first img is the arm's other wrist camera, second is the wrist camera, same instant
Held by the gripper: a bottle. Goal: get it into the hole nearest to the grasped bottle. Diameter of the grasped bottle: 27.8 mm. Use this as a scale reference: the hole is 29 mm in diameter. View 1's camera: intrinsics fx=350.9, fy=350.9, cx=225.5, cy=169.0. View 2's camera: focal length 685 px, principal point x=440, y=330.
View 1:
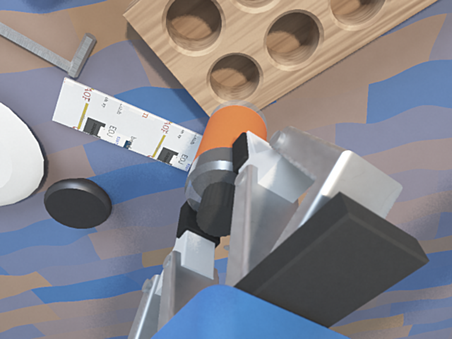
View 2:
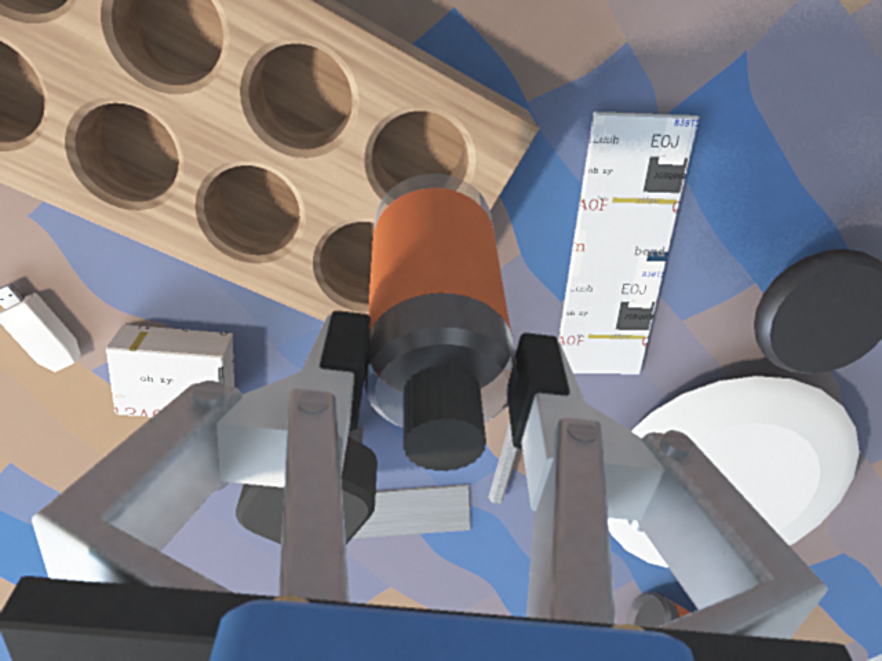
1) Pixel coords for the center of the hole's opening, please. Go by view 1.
x=235, y=80

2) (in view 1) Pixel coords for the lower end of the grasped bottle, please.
x=238, y=125

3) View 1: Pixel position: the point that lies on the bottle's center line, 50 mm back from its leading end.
x=224, y=187

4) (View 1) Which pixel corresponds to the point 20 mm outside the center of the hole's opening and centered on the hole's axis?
x=237, y=97

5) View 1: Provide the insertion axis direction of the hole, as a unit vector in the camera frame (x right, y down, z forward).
[-0.05, -0.63, 0.77]

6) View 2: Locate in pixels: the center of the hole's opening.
x=420, y=162

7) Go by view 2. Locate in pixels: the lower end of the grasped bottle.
x=433, y=221

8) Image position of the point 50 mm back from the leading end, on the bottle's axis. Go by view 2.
x=440, y=369

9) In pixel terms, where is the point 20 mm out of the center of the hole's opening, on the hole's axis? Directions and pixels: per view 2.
x=421, y=183

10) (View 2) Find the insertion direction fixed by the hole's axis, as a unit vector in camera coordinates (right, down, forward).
[-0.04, -0.50, 0.86]

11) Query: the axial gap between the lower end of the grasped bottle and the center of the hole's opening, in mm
45 mm

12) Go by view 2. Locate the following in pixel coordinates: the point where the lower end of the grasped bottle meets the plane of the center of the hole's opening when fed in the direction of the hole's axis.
x=427, y=165

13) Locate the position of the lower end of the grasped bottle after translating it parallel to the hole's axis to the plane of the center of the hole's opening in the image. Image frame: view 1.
x=231, y=83

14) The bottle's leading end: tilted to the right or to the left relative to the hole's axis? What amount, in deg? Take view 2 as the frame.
Right, 1°

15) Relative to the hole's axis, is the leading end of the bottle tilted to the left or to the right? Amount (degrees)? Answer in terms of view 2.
Right, 1°

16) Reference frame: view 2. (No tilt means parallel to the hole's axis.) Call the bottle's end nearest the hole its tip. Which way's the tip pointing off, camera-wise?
Toward the camera.

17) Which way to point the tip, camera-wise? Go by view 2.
Away from the camera.

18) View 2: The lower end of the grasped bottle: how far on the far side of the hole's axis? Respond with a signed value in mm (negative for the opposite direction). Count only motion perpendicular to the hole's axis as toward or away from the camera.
1

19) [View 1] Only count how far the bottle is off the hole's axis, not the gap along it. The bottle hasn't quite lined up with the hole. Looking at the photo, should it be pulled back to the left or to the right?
It should be pulled back to the right.
